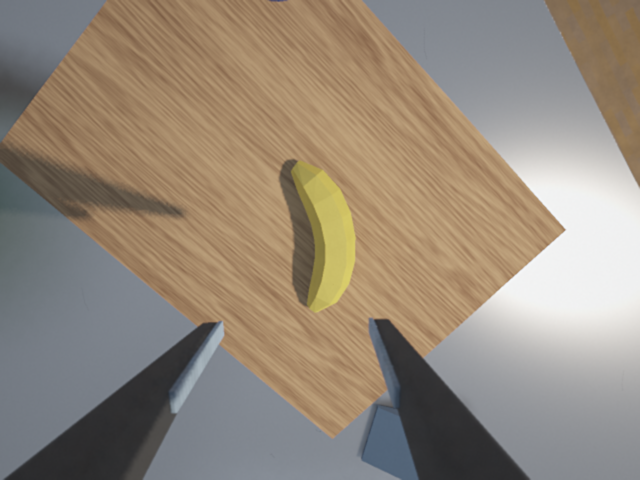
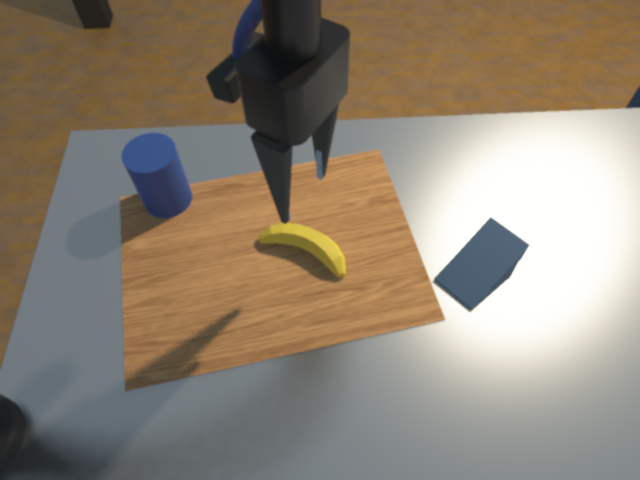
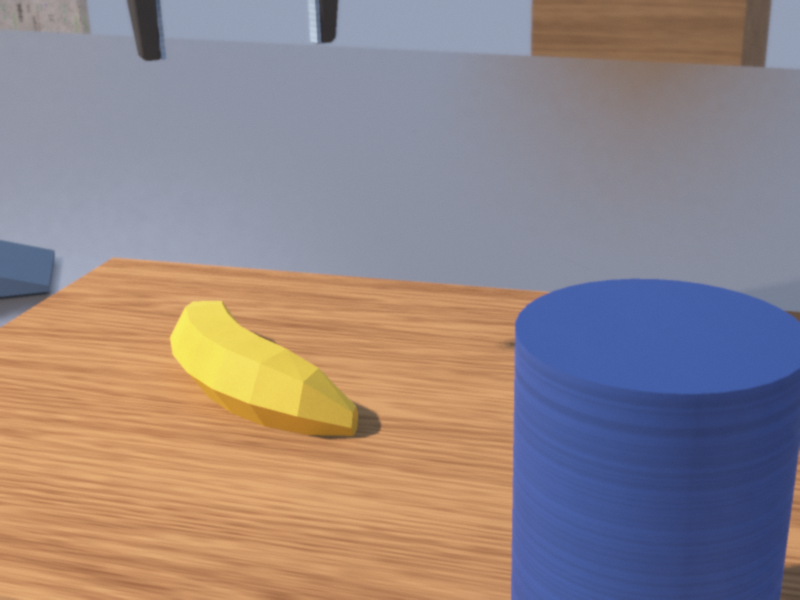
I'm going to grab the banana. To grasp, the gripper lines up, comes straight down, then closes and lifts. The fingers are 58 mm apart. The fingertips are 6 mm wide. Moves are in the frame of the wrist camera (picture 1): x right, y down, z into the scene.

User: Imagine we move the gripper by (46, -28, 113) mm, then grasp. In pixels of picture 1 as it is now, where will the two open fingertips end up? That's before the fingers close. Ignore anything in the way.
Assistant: (329, 249) and (405, 248)

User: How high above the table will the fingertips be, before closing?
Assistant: 12 mm

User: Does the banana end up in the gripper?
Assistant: No

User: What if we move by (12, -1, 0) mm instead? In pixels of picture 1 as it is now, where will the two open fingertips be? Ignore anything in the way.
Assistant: (254, 325) and (399, 322)

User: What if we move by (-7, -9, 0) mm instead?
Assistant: (205, 305) and (349, 302)

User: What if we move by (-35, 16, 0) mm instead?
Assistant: (136, 367) and (281, 364)
